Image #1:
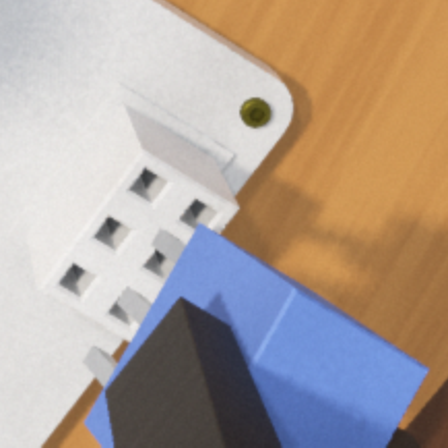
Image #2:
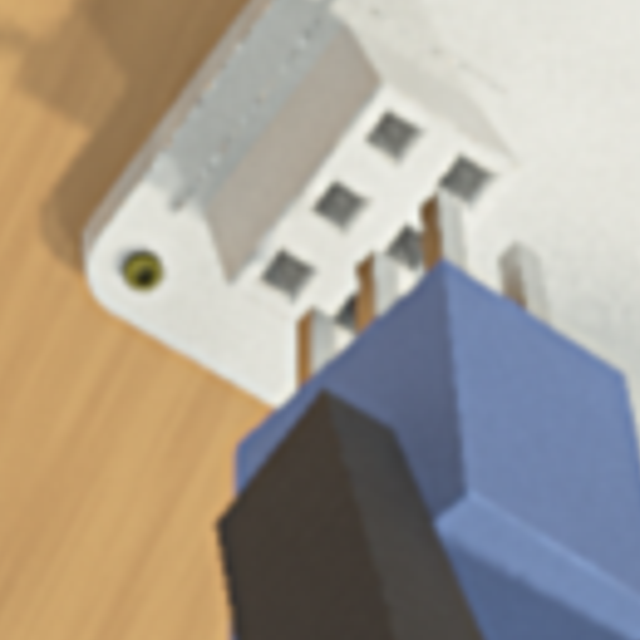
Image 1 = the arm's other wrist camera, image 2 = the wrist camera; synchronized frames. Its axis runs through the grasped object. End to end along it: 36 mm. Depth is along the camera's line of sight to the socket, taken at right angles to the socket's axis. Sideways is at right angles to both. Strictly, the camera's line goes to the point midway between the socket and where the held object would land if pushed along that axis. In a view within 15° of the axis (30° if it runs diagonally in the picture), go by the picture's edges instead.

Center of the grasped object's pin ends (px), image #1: [156, 314]
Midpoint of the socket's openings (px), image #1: [138, 250]
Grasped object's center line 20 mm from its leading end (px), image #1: [227, 380]
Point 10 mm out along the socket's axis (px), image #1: [153, 293]
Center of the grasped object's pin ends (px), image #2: [414, 288]
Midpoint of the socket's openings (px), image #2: [374, 228]
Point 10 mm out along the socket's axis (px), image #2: [403, 284]
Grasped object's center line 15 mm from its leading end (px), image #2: [425, 423]
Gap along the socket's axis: 0.0127 m
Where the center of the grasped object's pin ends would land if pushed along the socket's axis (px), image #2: [377, 216]
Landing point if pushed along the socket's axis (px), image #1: [136, 258]
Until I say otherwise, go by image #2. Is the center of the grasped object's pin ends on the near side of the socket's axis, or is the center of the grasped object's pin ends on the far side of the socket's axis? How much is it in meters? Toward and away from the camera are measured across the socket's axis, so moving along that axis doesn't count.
0.0010 m to the near side
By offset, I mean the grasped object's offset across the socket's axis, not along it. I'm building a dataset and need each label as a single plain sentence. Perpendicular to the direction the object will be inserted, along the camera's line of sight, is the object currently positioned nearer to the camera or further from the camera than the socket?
It is positioned nearer to the camera.
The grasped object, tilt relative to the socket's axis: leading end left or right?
Right
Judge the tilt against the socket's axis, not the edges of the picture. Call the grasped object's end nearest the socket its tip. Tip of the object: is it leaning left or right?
Right.
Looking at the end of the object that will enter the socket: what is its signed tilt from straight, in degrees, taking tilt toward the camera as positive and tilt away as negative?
7°
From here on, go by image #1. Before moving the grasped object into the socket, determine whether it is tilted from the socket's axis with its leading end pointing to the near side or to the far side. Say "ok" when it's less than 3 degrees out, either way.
Far side
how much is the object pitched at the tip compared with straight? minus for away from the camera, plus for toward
-9°
